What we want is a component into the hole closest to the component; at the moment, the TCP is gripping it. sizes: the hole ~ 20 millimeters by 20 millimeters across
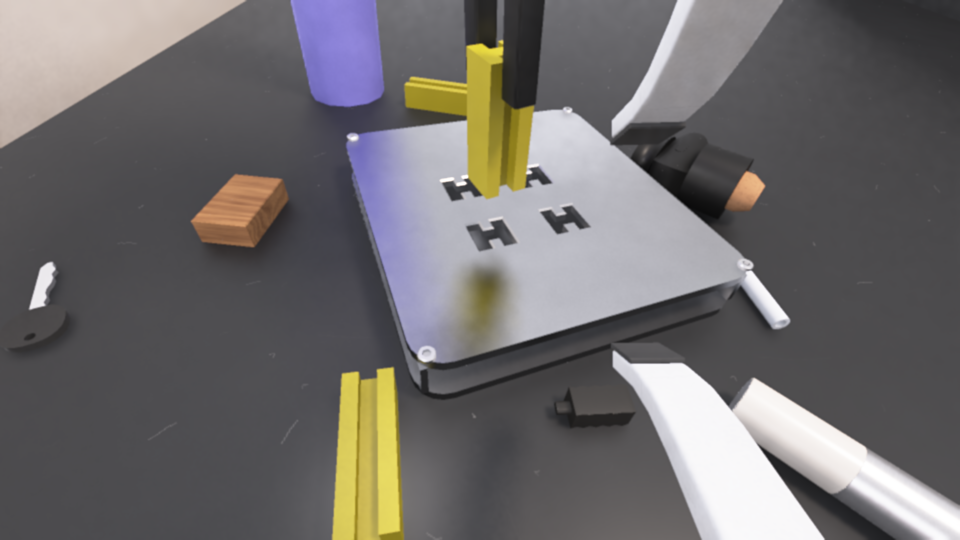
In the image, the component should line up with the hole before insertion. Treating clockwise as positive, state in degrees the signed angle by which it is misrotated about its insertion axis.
-6°

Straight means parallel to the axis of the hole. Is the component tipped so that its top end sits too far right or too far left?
left

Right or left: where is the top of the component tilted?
left
